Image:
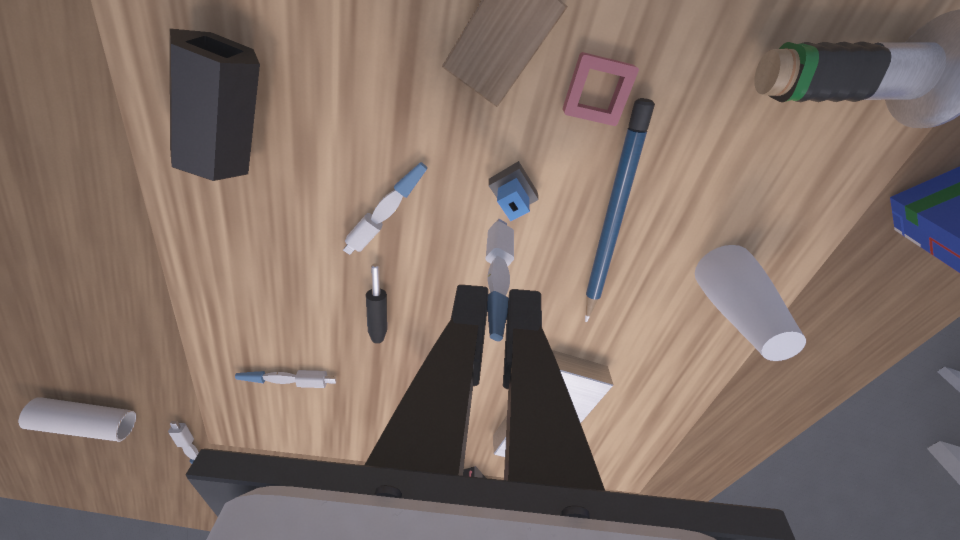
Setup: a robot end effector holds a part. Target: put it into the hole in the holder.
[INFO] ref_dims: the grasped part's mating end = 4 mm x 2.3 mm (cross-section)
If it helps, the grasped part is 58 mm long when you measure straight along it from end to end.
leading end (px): [501, 222]
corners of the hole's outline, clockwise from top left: [507, 204], [513, 201], [518, 209], [513, 212]
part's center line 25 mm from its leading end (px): [499, 264]
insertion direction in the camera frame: [0.07, -0.61, 0.79]
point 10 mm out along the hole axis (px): [513, 219]
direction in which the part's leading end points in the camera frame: [0.06, -0.66, 0.75]
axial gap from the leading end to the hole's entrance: 8.4 mm
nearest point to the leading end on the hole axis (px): [513, 217]
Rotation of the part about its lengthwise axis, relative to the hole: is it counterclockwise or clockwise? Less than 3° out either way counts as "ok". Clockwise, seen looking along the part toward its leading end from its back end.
counterclockwise
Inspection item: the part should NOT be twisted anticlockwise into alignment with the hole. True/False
True
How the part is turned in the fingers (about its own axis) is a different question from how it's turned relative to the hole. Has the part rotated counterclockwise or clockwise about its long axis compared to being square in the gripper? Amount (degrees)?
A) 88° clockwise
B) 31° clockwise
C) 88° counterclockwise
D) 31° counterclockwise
B
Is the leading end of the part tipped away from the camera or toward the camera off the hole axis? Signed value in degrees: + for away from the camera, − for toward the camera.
-3
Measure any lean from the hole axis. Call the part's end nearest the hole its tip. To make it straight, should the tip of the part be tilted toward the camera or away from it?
The tip should be tilted 3° away from the camera.
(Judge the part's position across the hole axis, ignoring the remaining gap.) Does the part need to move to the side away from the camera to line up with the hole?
No
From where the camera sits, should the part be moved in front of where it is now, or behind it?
in front
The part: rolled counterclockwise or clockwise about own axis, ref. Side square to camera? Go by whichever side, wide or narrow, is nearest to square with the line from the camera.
clockwise
